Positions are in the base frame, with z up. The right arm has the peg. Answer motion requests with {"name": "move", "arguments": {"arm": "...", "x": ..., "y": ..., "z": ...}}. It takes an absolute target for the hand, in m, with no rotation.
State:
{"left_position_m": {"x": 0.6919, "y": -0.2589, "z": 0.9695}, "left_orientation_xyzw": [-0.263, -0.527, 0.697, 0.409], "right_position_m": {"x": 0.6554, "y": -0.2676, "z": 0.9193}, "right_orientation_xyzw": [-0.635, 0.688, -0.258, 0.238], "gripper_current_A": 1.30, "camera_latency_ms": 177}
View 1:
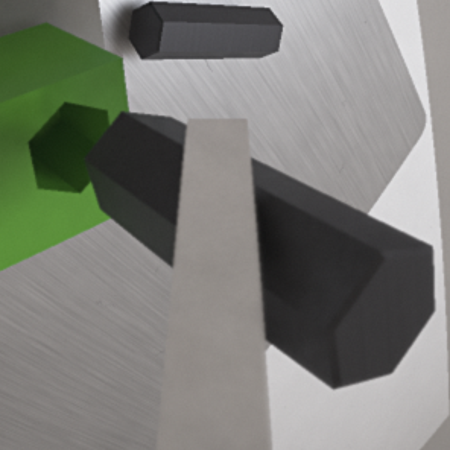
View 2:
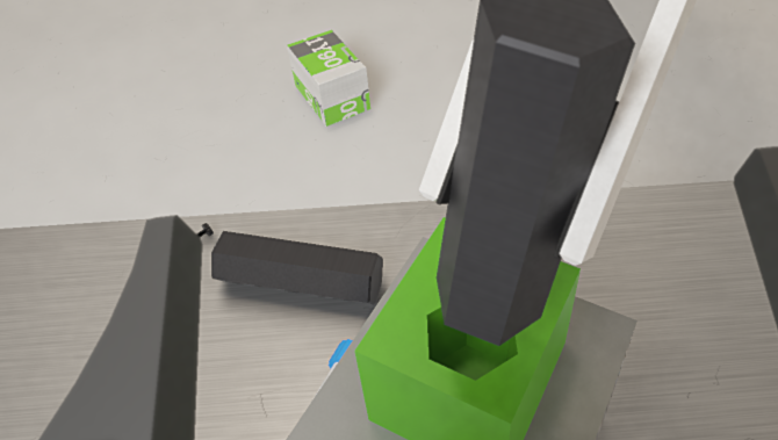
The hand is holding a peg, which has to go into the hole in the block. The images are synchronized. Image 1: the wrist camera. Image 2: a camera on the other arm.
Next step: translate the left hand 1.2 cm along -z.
{"name": "move", "arguments": {"arm": "left", "x": 0.6919, "y": -0.2589, "z": 0.9575}}
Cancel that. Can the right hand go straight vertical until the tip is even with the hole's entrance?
{"name": "move", "arguments": {"arm": "right", "x": 0.6554, "y": -0.2676, "z": 0.8952}}
